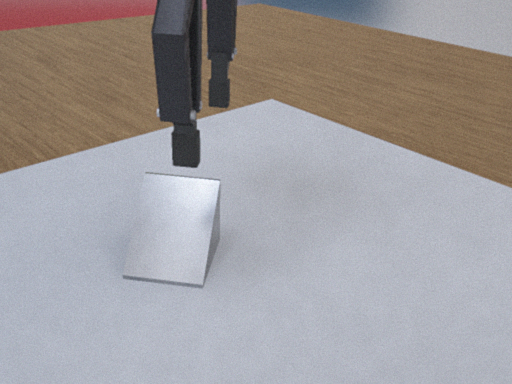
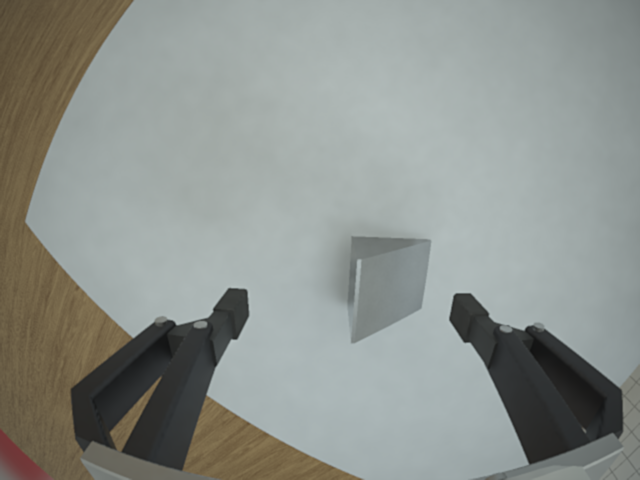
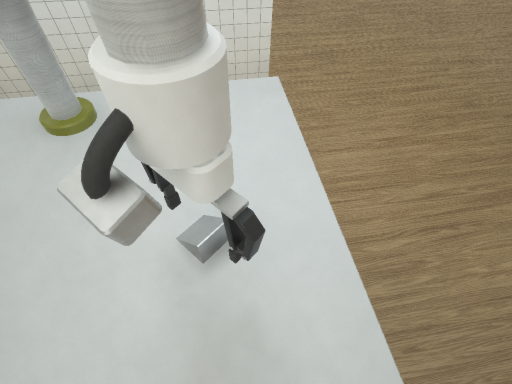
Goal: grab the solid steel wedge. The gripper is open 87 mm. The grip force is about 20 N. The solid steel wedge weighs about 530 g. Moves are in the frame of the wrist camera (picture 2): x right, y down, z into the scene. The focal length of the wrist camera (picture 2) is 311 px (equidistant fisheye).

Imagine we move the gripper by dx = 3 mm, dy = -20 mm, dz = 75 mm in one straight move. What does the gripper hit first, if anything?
The solid steel wedge
